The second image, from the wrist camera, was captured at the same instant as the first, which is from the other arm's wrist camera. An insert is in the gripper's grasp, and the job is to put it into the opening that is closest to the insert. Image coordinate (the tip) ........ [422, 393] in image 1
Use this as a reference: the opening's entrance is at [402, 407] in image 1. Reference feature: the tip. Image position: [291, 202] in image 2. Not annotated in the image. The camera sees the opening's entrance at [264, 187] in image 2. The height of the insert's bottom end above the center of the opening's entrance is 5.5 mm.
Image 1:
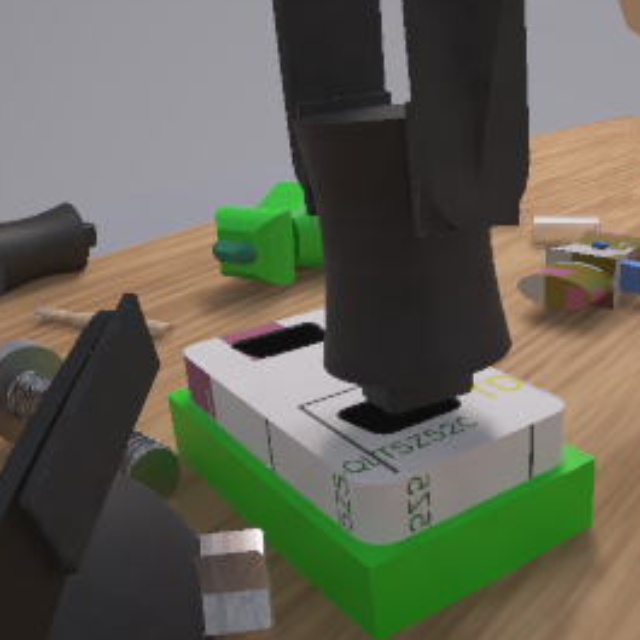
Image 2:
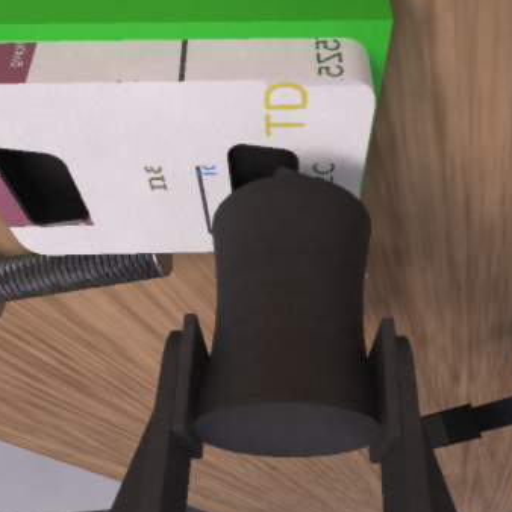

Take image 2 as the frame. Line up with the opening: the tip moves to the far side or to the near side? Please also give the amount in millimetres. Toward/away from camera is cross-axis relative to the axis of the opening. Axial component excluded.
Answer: 0 mm
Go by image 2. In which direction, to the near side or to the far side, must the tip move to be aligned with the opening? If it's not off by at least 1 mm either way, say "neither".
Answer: neither
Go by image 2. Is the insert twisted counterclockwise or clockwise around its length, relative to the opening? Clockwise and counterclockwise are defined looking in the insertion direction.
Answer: Clockwise
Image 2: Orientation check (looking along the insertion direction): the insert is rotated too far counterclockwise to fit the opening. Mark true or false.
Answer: False
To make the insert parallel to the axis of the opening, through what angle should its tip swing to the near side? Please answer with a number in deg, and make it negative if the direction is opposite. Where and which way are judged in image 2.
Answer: -2
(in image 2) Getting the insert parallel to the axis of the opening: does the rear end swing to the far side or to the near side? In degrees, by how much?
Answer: Near side, 2°
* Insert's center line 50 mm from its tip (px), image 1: [398, 151]
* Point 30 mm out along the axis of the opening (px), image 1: [396, 273]
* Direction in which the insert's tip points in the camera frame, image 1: [0.06, 0.93, 0.36]
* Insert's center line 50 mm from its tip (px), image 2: [287, 397]
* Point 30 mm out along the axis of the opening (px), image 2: [266, 288]
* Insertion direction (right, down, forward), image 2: [-0.03, -0.89, 0.45]
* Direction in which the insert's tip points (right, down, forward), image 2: [0.02, -0.91, 0.42]
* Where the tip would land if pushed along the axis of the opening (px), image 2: [291, 185]
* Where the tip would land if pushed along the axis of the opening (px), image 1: [423, 417]
